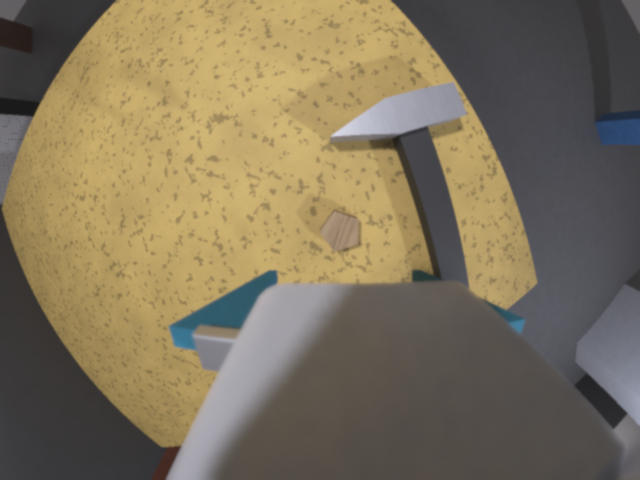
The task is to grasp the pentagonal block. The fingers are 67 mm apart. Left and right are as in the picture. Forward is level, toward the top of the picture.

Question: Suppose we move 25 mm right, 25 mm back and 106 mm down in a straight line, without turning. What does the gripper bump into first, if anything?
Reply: Nothing
